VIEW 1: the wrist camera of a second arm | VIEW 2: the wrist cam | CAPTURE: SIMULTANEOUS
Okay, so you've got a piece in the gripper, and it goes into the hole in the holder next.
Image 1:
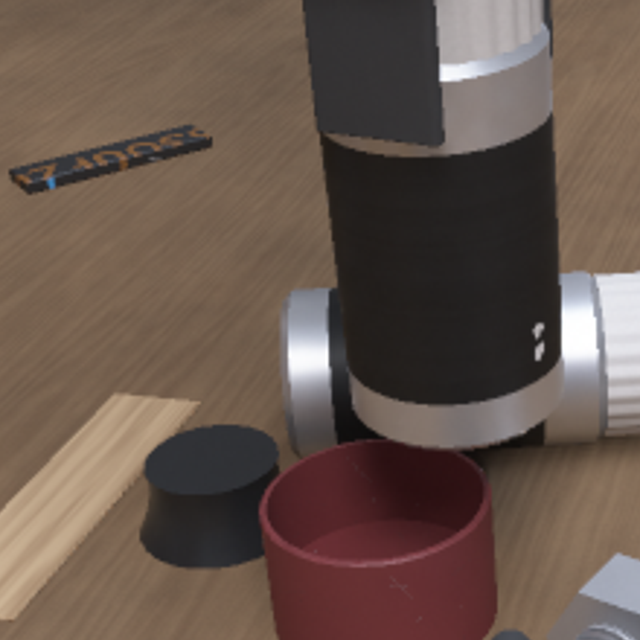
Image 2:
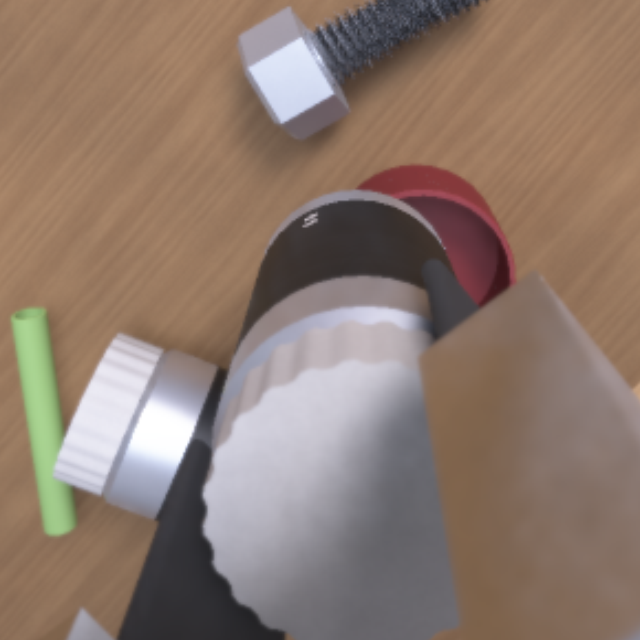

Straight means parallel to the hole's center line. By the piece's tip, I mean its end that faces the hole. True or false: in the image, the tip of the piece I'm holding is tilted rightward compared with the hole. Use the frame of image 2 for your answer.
False
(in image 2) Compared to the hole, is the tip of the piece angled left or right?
Left.
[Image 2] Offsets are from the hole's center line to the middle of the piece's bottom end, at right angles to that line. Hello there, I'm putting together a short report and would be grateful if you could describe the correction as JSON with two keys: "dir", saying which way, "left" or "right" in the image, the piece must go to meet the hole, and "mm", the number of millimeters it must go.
{"dir": "right", "mm": 14.4}
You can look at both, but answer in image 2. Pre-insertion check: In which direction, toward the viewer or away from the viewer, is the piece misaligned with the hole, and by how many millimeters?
Toward the viewer, 9.5 mm
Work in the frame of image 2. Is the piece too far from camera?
No
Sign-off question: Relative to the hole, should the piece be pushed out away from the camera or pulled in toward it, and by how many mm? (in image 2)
Out away from the camera, 9.5 mm
